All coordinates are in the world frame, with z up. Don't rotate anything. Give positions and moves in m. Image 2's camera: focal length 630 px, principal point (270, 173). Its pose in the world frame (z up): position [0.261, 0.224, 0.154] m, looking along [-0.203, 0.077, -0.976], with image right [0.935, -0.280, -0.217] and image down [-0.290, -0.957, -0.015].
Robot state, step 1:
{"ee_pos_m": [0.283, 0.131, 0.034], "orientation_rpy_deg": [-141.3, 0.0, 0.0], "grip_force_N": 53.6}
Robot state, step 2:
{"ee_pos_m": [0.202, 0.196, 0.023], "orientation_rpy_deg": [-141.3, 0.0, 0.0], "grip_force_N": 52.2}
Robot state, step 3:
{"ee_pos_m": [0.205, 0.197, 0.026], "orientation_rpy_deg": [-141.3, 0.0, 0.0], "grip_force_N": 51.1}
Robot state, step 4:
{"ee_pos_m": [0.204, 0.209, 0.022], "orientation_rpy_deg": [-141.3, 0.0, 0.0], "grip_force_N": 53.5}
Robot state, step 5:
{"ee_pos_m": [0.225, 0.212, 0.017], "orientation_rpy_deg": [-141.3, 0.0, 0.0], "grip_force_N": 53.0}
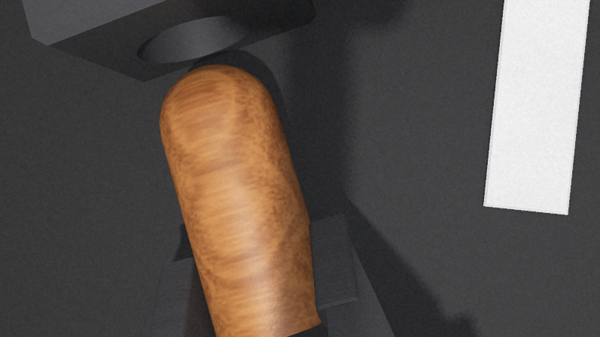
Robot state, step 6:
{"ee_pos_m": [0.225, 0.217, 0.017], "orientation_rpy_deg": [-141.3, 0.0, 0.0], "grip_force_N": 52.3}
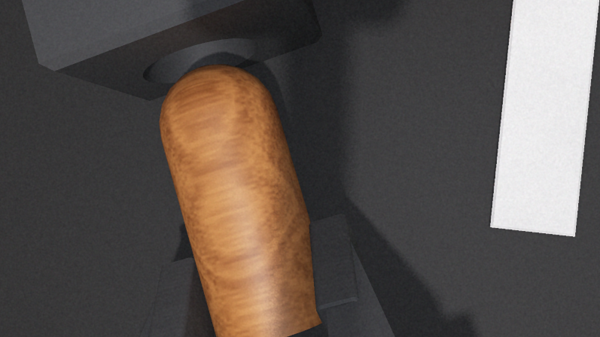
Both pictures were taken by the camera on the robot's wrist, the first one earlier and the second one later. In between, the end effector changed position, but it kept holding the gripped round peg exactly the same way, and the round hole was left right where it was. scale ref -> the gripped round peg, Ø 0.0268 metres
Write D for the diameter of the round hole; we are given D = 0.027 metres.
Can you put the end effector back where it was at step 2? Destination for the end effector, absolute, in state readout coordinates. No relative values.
[0.202, 0.196, 0.023]
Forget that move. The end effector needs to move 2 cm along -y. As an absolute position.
[0.225, 0.197, 0.017]
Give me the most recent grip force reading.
52.3 N
